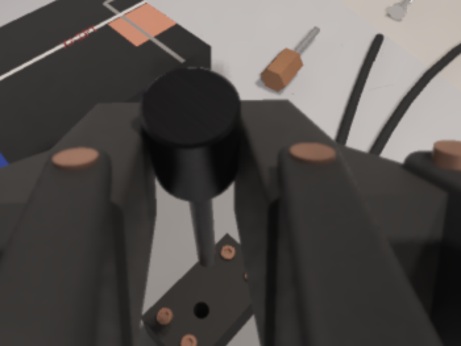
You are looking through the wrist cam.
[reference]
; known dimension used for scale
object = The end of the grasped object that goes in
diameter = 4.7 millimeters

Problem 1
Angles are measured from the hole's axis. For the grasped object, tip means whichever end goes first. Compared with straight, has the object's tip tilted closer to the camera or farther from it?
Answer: Farther from the camera.
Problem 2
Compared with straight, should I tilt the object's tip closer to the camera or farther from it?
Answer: Closer to the camera.
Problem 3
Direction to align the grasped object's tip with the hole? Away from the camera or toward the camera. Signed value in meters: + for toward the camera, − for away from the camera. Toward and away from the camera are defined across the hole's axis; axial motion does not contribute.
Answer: 0.000
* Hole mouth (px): [201, 310]
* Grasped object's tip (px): [206, 258]
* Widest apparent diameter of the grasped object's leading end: 18 px
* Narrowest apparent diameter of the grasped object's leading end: 18 px
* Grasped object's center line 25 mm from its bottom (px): [202, 218]
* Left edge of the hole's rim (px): [193, 310]
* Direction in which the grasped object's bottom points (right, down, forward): [0.06, 0.61, 0.79]
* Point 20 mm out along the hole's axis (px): [199, 287]
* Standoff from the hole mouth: 0.040 m
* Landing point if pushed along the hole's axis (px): [208, 309]
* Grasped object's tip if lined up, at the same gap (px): [197, 258]
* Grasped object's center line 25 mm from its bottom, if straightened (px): [205, 209]
